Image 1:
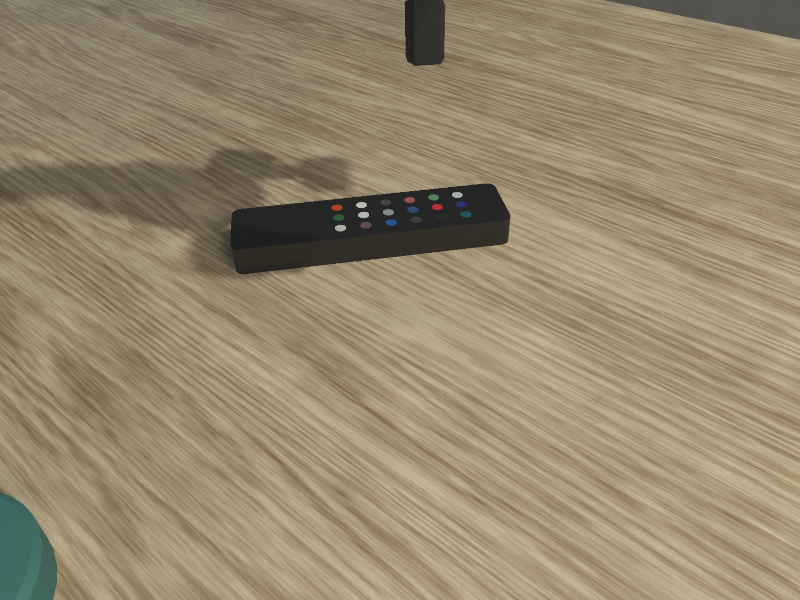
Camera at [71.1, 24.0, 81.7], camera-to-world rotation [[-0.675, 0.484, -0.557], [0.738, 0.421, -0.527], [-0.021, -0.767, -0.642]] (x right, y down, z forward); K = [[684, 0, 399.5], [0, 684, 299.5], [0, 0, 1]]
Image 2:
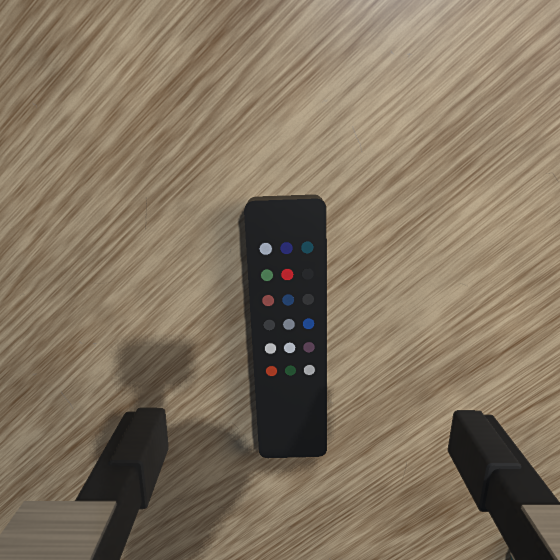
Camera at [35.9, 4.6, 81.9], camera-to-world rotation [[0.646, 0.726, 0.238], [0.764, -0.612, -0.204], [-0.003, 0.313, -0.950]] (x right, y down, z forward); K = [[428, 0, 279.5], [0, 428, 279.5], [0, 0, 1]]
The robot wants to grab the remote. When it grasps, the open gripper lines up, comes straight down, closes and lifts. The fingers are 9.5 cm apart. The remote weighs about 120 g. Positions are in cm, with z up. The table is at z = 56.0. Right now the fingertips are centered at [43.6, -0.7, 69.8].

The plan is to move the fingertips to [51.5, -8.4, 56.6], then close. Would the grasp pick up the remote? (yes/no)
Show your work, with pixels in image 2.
Open fingertips: [216, 438] and [350, 439]
Their height above the table: 0.6 cm
Way in: clear.
The fingers overlap it by 1.3 cm from their tips.
Width at the pads: 4.5 cm
Once gripped, the pads press on it head-on.
Weight: about 120 g
Center of mass: [289, 335], 8.4 cm horizontally from the middle of where it's gripped
The pads can hold that.
Answer: yes
